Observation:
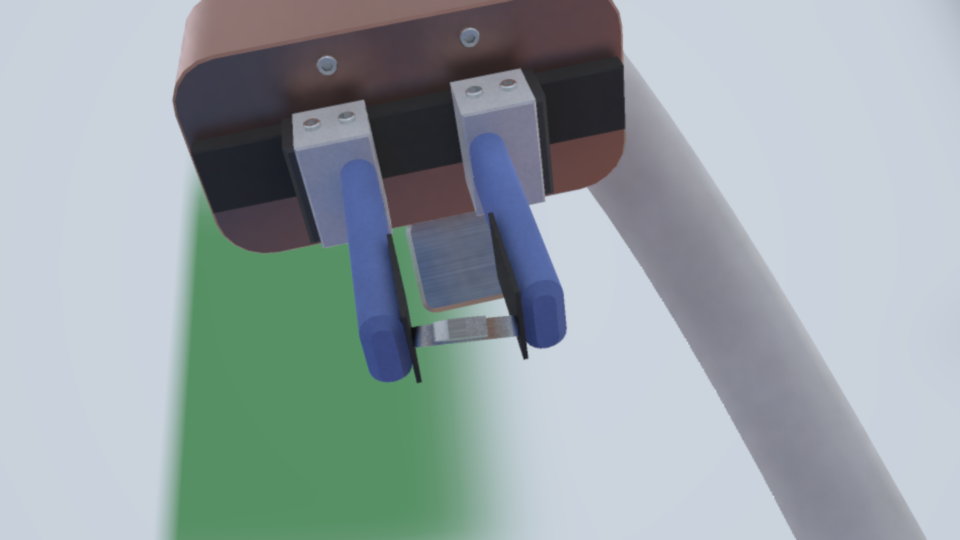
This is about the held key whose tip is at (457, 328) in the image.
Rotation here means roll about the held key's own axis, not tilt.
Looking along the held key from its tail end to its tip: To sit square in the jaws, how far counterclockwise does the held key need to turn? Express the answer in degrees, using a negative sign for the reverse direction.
-6
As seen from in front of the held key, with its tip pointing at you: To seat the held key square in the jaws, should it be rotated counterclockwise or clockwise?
Counterclockwise
